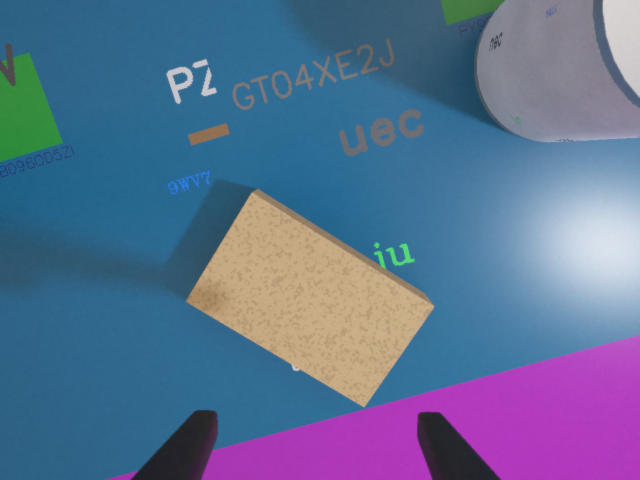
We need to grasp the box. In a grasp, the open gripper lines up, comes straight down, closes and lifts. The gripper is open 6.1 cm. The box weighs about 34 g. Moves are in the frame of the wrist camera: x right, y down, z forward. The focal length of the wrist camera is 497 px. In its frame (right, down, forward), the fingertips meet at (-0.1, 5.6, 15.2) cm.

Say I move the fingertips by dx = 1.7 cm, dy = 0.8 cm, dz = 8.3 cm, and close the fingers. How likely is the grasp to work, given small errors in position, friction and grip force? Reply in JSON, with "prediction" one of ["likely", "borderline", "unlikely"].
{"prediction": "unlikely"}

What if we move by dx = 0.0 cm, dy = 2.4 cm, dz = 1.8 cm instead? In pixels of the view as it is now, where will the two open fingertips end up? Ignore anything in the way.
(228, 474) and (406, 475)
